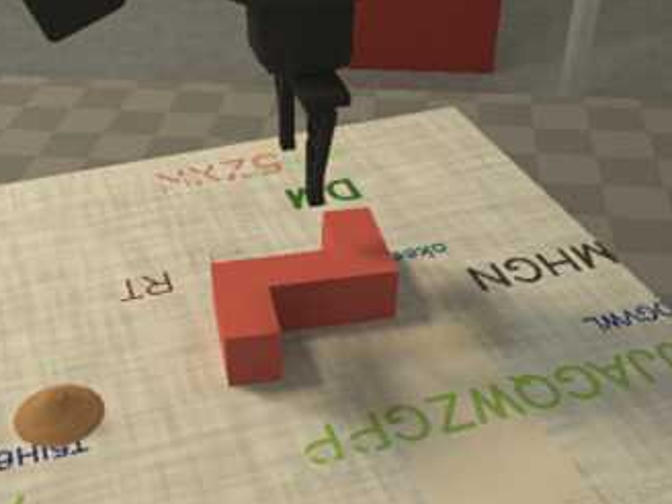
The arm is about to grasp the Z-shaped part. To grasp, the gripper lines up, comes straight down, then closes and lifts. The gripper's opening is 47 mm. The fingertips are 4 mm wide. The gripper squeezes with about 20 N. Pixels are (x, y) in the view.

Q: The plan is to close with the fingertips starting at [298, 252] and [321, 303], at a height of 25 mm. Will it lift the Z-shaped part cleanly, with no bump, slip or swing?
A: Yes
